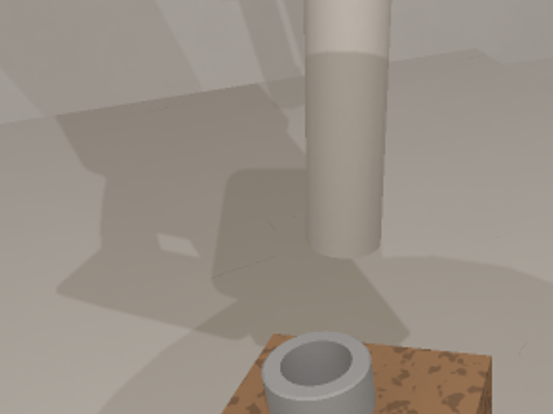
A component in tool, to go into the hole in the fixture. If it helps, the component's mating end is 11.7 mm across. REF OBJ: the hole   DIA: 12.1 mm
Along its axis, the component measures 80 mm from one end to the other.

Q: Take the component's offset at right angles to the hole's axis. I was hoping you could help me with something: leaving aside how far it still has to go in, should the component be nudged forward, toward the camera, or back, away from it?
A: forward
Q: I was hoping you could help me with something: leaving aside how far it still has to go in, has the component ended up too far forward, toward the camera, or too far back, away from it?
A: back
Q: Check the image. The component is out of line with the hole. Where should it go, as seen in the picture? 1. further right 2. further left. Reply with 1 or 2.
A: 2
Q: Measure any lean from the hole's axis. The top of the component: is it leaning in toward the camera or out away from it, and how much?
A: Out away from the camera, 2.2 degrees
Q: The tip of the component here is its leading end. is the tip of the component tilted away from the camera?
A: no
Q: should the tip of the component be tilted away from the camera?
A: yes
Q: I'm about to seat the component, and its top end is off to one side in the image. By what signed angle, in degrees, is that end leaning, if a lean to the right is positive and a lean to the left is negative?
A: 7.5°
